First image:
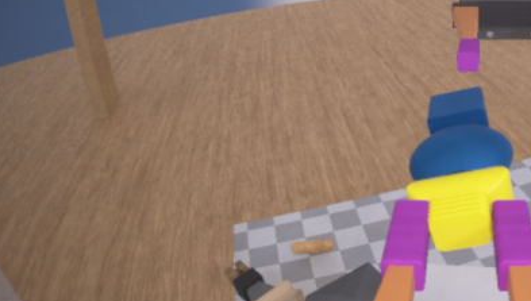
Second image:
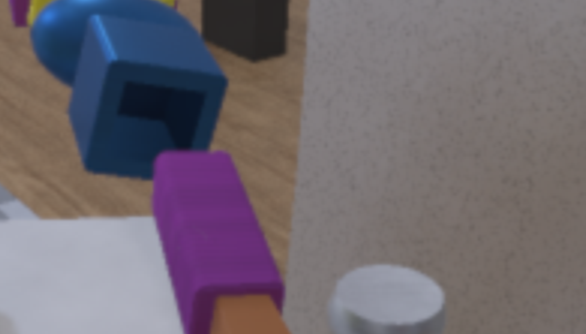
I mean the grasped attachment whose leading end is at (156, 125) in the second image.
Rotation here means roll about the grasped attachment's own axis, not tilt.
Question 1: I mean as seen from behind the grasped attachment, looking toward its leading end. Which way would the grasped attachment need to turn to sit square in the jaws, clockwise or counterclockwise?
Clockwise
